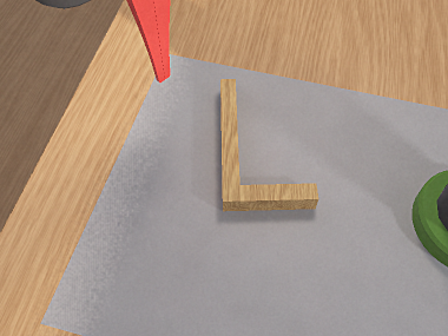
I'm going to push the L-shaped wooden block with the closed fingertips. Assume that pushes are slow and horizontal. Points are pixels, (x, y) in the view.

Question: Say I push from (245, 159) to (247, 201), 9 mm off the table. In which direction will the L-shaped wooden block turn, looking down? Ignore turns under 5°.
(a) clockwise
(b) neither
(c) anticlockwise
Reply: b
